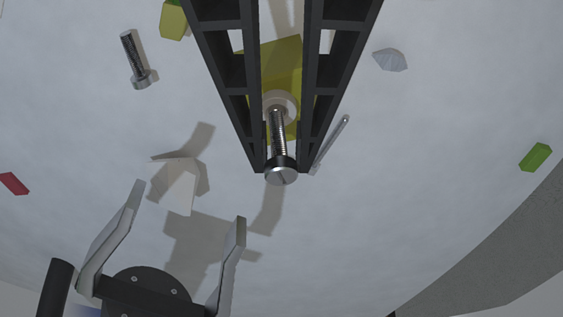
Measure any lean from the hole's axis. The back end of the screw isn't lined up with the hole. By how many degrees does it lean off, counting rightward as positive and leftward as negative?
+4°
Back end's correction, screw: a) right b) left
b
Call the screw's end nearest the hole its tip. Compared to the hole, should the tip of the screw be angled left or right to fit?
Right.
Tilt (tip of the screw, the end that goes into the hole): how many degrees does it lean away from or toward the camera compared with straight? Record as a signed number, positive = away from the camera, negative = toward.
-6°
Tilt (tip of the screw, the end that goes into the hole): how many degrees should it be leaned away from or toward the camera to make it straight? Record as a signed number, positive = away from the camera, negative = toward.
6°
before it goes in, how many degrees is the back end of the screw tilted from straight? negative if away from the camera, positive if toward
-6°
